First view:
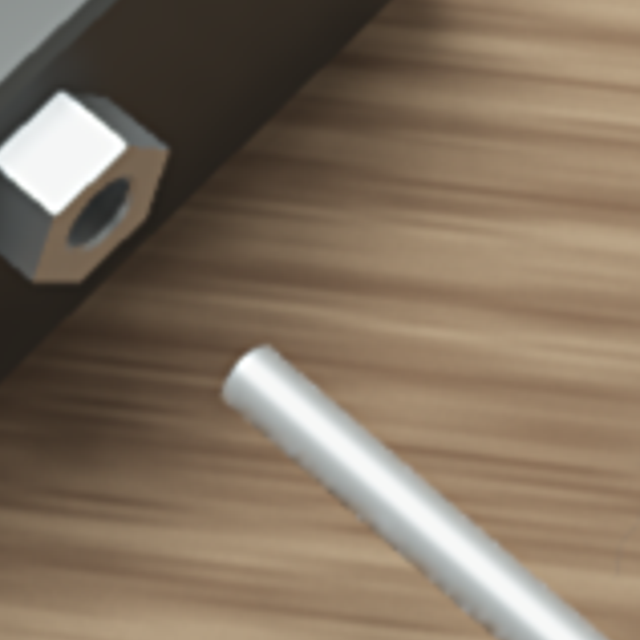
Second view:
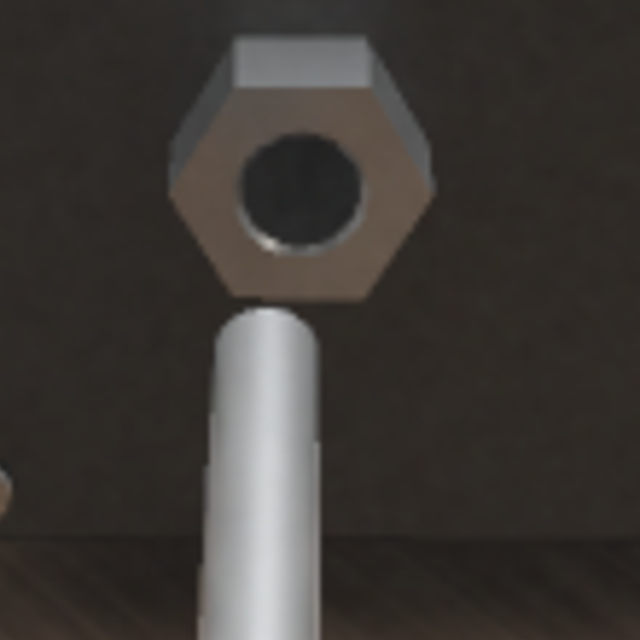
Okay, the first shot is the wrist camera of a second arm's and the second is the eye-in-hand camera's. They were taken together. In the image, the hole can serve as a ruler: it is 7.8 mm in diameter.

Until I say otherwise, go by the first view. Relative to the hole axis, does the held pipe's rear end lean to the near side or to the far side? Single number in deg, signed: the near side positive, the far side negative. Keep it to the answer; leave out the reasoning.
0
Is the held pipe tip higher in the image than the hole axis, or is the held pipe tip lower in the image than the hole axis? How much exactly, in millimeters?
Lower, 2.4 mm
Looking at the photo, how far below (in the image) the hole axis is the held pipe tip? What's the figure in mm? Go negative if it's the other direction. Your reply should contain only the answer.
2.4
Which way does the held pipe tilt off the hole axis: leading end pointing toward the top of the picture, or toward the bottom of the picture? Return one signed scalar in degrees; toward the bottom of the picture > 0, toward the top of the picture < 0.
-1
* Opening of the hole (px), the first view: [101, 215]
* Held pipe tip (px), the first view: [246, 373]
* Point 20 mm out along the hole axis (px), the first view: [265, 353]
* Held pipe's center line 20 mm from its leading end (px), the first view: [413, 519]
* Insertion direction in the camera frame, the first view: [-0.75, -0.62, 0.24]
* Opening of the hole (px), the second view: [300, 194]
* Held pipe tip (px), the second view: [266, 355]
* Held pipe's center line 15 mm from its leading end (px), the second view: [262, 484]
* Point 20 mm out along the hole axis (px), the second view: [303, 341]
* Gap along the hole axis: 19.6 mm
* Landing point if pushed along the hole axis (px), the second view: [266, 210]
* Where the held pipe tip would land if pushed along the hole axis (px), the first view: [85, 237]
